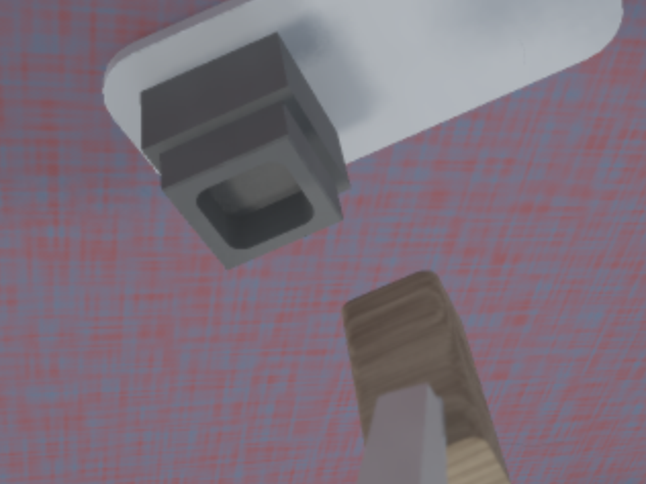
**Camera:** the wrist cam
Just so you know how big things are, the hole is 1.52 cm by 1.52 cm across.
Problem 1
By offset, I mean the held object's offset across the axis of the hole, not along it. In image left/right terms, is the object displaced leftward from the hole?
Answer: No
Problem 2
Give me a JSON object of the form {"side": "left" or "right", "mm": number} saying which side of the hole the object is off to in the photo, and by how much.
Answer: {"side": "right", "mm": 17}
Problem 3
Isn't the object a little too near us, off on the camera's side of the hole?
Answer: Yes
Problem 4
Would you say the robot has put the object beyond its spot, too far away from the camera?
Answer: No
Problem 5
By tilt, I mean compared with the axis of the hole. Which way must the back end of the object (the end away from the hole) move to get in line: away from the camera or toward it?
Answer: Away from the camera
